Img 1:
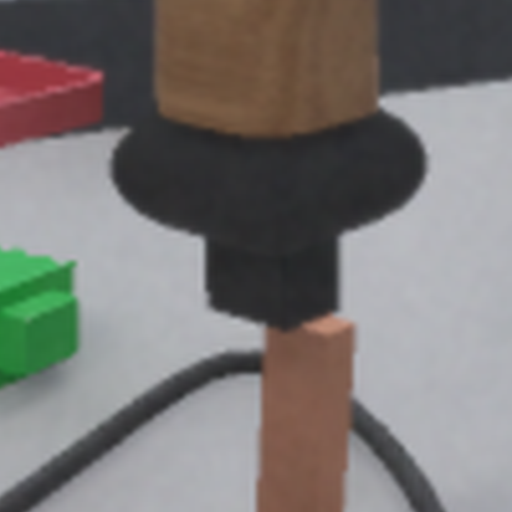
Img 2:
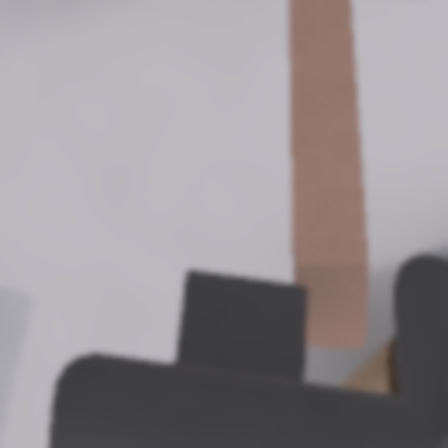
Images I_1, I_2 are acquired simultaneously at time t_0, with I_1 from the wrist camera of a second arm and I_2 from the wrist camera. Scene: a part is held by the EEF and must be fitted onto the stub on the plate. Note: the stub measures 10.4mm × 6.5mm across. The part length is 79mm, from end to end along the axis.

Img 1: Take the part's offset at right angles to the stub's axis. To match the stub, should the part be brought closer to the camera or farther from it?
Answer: Farther
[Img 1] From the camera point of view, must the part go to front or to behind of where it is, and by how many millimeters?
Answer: To behind, 6.6 mm
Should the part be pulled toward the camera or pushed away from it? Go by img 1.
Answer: pushed
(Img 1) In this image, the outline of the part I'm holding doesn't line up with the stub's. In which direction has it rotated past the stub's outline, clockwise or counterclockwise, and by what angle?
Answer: Clockwise, 5°.
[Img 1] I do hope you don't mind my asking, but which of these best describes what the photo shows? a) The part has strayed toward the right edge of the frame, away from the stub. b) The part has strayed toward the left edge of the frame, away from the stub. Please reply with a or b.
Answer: b
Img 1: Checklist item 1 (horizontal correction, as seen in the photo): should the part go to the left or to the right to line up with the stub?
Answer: Right
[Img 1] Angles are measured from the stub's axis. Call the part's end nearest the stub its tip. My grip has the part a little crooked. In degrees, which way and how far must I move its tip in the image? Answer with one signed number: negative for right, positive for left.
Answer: 4°
